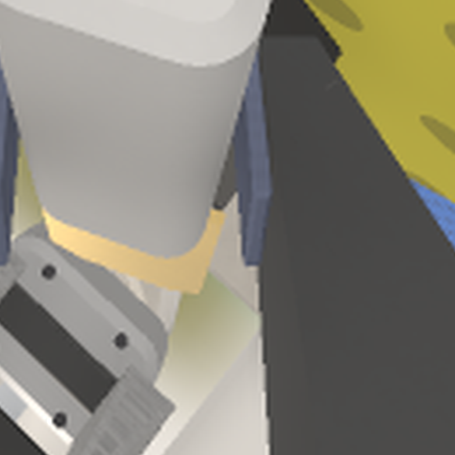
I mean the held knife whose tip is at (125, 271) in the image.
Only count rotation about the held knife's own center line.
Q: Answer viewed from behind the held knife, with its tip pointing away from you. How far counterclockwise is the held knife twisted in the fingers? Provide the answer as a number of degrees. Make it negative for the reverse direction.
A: -18
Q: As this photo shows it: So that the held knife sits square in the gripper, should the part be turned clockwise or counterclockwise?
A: counterclockwise
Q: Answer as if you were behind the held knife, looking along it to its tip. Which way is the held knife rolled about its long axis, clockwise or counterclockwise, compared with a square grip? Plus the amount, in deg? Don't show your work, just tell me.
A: clockwise, 18 degrees
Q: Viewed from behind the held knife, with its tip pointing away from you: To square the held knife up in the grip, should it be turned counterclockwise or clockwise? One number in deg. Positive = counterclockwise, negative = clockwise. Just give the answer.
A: 18
